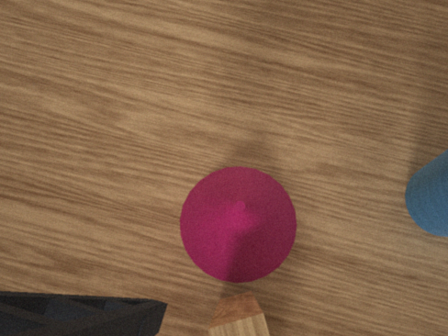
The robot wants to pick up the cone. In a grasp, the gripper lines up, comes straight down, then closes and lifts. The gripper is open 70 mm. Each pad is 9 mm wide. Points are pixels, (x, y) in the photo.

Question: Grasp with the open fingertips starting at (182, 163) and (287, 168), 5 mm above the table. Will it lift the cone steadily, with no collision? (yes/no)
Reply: no
